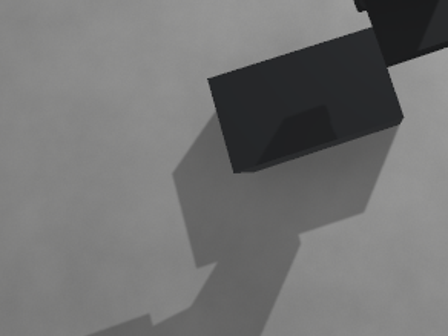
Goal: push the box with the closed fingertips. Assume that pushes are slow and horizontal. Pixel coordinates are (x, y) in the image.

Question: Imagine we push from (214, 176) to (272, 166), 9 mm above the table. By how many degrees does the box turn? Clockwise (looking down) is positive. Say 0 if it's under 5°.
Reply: -11
